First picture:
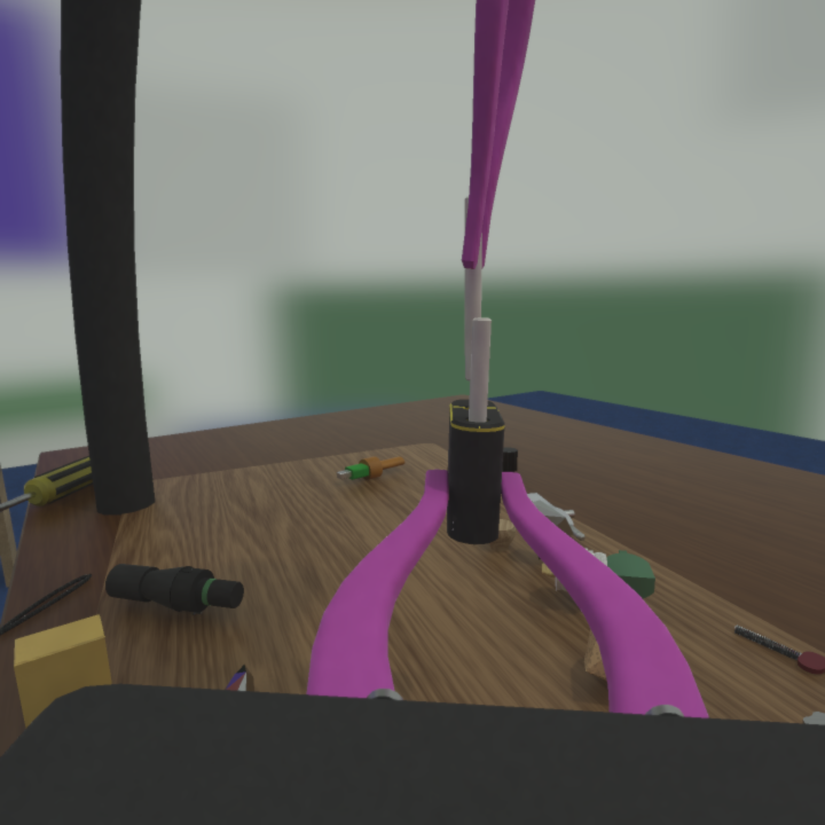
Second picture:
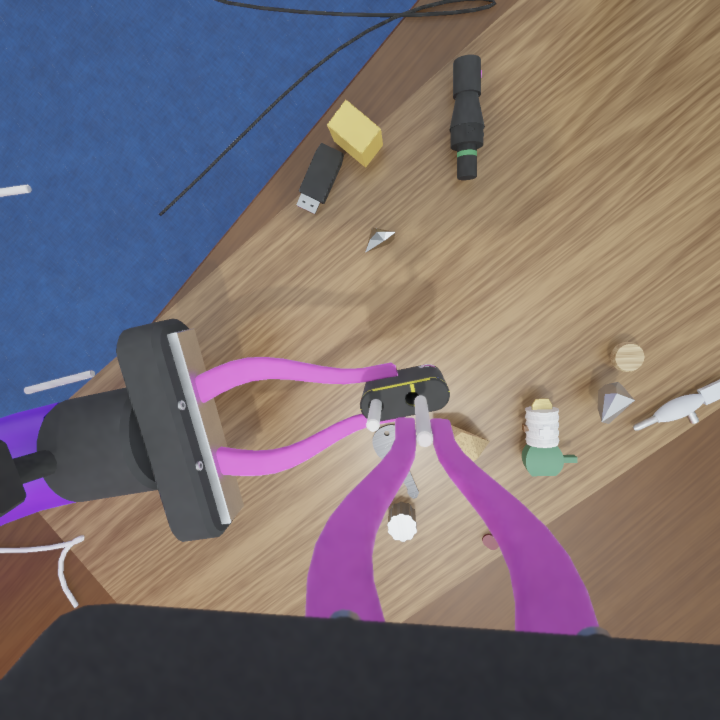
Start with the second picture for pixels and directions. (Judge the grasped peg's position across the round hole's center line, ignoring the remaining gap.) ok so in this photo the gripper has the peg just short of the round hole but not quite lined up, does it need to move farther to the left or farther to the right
farther to the left

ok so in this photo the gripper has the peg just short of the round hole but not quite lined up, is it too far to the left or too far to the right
too far to the right

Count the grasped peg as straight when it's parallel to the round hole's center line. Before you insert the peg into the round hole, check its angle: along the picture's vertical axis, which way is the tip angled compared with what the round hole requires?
Down

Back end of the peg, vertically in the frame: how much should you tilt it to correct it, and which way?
2°, down

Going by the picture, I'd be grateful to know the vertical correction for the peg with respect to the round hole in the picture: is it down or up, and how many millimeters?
Down, 1.4 mm
